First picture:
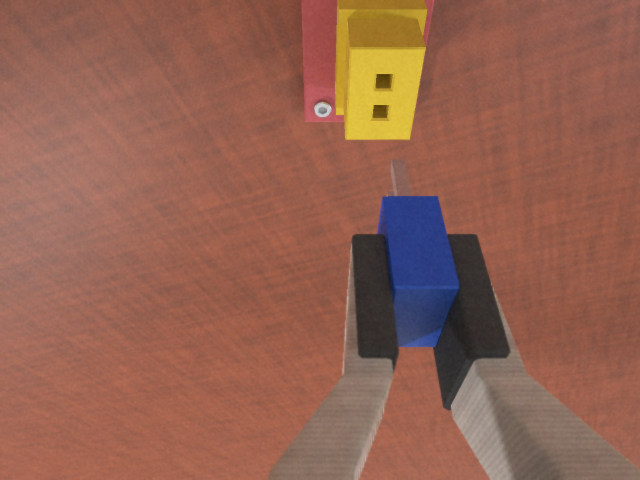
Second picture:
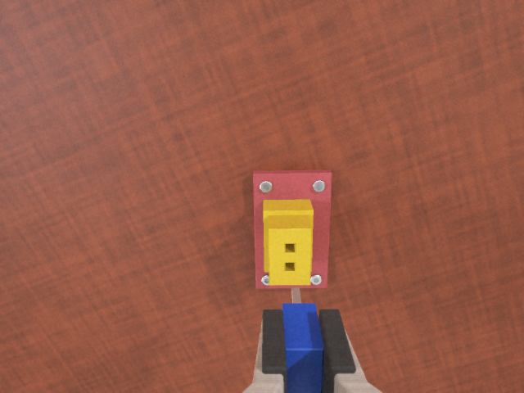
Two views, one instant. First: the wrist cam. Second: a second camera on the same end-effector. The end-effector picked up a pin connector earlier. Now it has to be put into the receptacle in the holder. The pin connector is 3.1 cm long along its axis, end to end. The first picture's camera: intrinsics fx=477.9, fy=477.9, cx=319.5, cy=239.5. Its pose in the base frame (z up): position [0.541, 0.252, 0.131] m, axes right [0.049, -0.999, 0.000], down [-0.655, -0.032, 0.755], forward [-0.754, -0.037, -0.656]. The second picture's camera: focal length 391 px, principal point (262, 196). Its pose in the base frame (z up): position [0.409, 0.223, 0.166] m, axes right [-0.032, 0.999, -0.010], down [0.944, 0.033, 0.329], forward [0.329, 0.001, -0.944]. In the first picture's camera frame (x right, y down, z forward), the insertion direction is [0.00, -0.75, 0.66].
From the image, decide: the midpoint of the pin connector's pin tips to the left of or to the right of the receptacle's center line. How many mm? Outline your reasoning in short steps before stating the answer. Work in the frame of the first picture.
Tip at (394, 180), receptacle at (382, 97)
Gap along the axis ≈ 28.5 mm
Pushed straight in, it lands at (382, 97)
Its miss has a component of 0.1 px to the left
Scale that way ≈ 4.36 px/mm
Offset = 0.1 / 4.36 = 0.0 mm
=> 0.0 mm
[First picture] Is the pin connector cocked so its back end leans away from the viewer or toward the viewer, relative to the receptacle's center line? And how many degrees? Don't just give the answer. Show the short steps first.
Tip at (394, 180)
30 mm back along its center line: (416, 312)
If it were straight, that would be at (415, 312)
The difference has a component of 0.2 px away from the viewer
At about 3.5 px/mm, that's 0.2 / 3.5 = 0.1 mm
Its back end leans asin(0.1 / 30) = 0° that way
=> 0 degrees
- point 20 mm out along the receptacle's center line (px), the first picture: (390, 152)
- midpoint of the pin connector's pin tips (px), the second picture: (295, 301)
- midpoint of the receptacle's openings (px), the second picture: (290, 258)
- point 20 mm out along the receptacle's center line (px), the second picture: (293, 286)
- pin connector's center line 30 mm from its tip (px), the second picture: (303, 374)
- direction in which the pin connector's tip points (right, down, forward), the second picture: [0.02, -0.33, 0.94]
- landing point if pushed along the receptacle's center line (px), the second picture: (290, 258)
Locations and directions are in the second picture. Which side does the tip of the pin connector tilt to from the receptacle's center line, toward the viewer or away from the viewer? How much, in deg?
0 degrees
